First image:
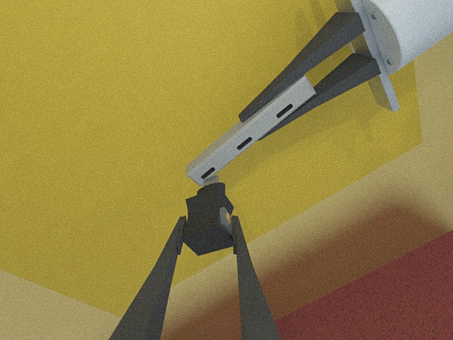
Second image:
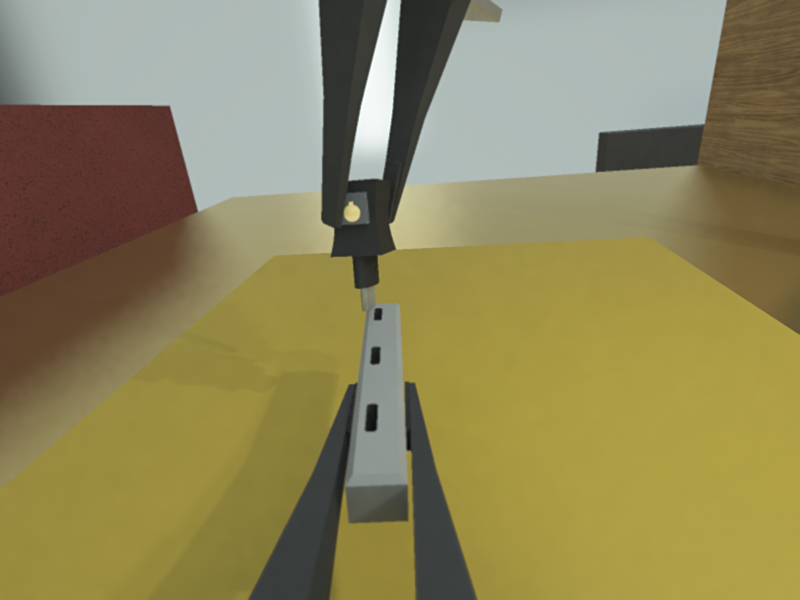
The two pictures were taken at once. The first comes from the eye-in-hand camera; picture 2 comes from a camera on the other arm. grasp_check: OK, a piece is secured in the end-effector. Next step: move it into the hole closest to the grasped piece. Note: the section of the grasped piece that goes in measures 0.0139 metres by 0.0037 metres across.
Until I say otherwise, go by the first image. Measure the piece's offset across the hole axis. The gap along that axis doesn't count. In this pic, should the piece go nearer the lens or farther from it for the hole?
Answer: Nearer
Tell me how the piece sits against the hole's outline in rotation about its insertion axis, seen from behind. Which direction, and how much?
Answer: Clockwise, 13 degrees
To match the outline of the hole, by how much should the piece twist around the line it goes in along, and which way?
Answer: Anticlockwise, 13°.
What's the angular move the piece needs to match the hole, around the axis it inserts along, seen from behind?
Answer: 13 degrees counterclockwise
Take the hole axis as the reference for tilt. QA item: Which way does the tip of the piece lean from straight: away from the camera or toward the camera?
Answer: The tip leans 8° toward the camera.
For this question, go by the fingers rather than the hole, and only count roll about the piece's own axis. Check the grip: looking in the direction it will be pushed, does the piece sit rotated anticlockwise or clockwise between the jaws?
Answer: It sits rotated anticlockwise between the jaws.
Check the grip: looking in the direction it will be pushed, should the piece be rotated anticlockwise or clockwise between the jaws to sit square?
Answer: It should be rotated clockwise between the jaws.
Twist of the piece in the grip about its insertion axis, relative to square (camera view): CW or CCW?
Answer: CCW
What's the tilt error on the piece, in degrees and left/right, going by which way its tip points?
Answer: 10° right
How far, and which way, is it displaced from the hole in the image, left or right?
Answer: 2 mm right
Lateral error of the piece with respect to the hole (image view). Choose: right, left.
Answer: Right
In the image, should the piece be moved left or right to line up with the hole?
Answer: Left
